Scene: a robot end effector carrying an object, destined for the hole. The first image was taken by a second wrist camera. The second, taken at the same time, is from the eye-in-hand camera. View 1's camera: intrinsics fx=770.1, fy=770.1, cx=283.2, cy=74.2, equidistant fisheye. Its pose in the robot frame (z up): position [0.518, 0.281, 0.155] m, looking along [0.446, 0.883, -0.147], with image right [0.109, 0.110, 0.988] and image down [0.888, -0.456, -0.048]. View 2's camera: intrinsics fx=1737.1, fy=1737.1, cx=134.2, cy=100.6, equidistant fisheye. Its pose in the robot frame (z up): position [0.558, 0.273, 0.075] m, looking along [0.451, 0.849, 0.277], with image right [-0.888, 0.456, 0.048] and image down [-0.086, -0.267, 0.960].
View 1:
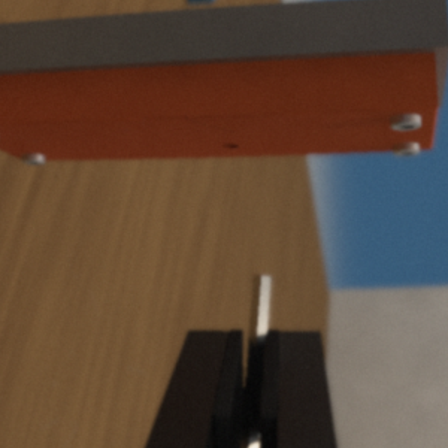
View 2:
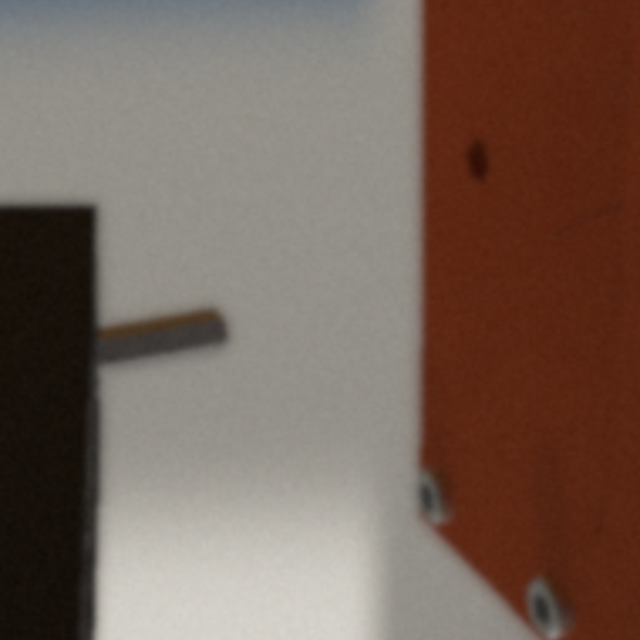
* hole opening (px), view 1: (229, 146)
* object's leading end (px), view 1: (262, 275)
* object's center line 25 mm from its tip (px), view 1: (251, 413)
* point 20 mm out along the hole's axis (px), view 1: (227, 247)
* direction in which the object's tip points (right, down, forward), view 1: [0.07, -0.91, 0.41]
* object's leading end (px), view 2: (220, 329)
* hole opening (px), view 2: (477, 158)
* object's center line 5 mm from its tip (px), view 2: (161, 340)
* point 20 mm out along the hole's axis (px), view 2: (256, 194)
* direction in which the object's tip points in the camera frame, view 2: [0.91, -0.11, 0.40]
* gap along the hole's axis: 25.9 mm
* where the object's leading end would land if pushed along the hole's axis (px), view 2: (514, 274)
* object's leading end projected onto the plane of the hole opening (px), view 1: (262, 136)
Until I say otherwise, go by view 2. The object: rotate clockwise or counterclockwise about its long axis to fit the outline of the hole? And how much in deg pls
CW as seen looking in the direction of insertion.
Can't tell exactly from this view: somewhere between 10 deg clockwise and 21 deg counterclockwise. A closer look or another angle would help.
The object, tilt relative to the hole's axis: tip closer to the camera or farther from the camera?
farther
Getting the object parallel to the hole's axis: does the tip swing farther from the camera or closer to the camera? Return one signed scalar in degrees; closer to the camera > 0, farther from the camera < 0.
7
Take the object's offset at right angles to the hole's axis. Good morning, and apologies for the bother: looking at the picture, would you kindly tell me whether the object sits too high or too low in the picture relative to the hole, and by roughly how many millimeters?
Too low, by 10.0 mm
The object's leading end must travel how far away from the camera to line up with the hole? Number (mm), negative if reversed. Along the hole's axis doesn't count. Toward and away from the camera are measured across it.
3.1
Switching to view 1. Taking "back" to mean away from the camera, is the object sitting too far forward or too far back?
too far forward
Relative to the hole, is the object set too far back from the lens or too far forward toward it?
Too far forward toward the lens, 8.3 mm.
